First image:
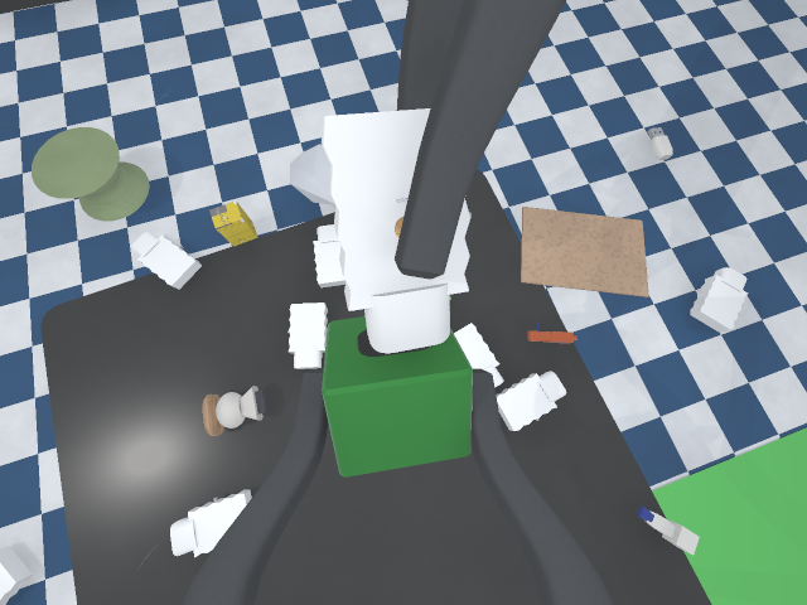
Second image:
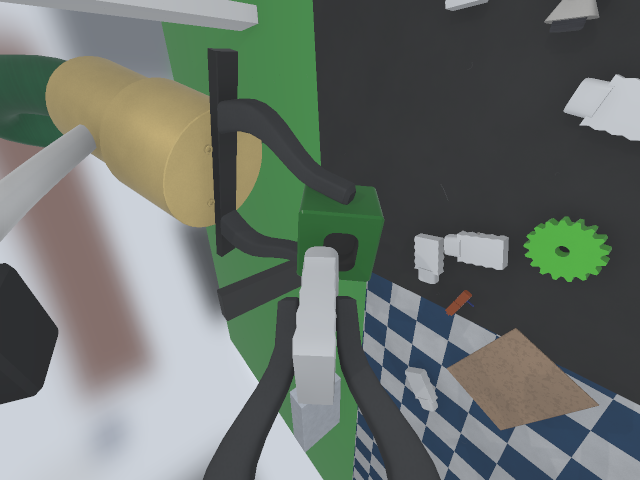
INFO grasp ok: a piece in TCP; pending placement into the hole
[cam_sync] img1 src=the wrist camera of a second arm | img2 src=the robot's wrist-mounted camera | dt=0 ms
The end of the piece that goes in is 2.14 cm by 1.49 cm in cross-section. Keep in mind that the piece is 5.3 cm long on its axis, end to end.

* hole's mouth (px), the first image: x=395, y=338
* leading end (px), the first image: x=408, y=334
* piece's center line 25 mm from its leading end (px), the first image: x=401, y=246
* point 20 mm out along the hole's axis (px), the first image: x=389, y=276
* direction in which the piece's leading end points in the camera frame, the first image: [0.07, 0.90, 0.43]
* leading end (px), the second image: x=321, y=264
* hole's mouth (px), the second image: x=339, y=253
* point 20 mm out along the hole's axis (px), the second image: x=340, y=283
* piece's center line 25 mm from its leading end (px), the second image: x=319, y=307
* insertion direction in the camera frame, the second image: [0.06, -0.57, 0.82]
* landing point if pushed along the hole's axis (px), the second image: x=322, y=256
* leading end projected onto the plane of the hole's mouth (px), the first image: x=409, y=352
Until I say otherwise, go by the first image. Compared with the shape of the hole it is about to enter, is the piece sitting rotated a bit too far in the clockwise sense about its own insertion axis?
No
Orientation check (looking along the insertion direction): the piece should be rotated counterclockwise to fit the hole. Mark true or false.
False
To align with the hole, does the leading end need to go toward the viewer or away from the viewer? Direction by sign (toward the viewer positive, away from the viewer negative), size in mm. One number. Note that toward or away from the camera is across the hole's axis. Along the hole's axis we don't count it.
-8
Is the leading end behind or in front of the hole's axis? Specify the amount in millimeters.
8 mm in front
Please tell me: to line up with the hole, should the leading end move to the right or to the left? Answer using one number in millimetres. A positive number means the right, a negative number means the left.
-4
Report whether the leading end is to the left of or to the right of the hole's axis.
right
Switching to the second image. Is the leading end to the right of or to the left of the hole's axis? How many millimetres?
8 mm left
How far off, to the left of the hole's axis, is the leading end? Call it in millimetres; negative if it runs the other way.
8
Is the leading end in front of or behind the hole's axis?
behind
